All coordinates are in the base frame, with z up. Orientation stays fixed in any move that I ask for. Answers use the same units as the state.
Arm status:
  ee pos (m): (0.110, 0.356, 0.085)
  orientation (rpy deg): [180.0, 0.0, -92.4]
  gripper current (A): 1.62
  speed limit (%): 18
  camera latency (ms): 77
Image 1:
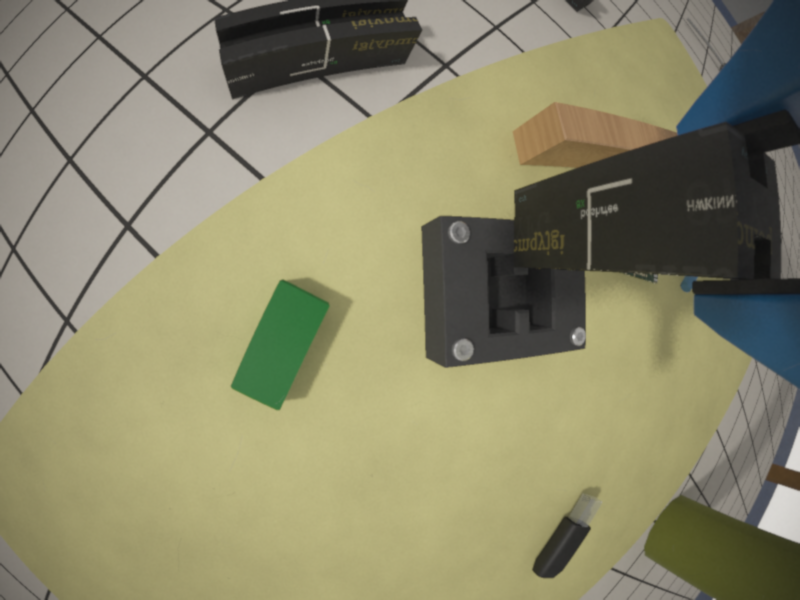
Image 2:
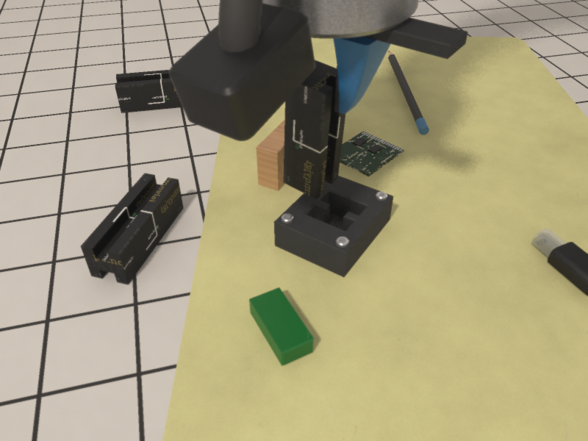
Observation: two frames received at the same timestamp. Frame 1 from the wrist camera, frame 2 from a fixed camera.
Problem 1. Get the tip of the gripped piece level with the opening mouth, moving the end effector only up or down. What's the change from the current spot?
(0.000, 0.000, -0.013)
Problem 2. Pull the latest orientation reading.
[180.0, 0.0, -92.4]
